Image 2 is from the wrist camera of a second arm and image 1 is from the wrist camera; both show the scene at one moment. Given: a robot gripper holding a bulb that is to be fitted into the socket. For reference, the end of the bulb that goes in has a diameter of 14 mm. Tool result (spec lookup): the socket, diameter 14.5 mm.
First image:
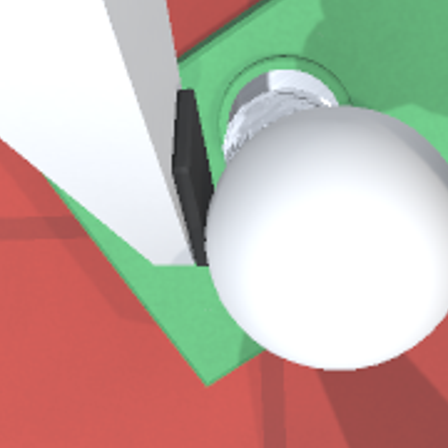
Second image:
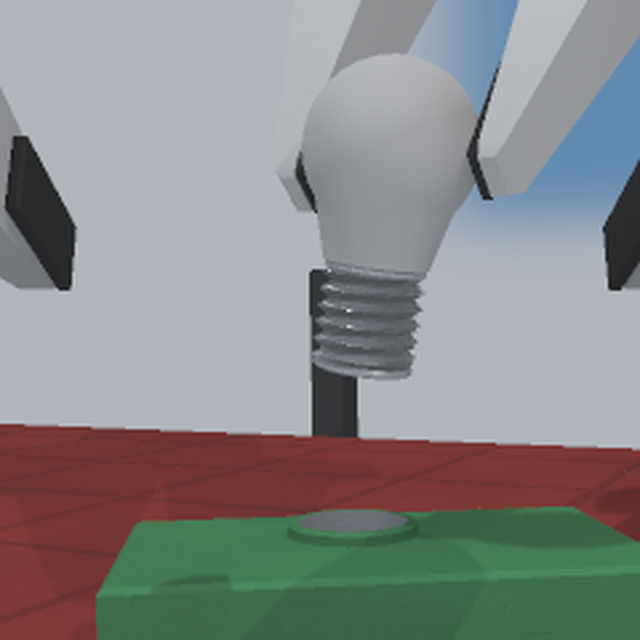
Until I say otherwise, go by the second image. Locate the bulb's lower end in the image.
(362, 368)

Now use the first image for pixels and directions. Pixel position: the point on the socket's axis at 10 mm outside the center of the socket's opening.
(281, 142)

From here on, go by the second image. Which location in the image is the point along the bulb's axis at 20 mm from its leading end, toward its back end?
(382, 218)

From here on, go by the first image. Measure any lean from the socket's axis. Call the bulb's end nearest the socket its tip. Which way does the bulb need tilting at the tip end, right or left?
Right

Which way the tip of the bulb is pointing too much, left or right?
It points too much to the left.

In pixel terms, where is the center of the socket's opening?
(285, 125)

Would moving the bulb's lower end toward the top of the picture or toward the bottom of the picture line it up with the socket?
down

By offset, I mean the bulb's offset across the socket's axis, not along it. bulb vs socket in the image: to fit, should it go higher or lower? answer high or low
low

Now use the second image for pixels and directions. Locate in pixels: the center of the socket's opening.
(352, 520)

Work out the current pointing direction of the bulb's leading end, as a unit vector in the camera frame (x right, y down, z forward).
[-0.13, 0.97, 0.20]

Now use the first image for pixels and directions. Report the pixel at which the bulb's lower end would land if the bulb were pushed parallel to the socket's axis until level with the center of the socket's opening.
(292, 112)

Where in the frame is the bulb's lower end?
(285, 147)

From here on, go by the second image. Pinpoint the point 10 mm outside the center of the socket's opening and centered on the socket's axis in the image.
(351, 446)

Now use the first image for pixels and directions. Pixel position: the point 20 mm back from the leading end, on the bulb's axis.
(319, 205)

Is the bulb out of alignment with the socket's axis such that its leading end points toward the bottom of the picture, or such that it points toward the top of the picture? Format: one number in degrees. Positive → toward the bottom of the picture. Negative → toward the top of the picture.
-3

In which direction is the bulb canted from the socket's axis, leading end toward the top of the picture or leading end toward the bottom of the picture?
up

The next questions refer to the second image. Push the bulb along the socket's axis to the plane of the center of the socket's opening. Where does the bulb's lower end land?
(364, 518)

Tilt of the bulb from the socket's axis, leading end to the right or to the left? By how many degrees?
left, 9°

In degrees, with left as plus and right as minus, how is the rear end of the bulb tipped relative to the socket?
-9°
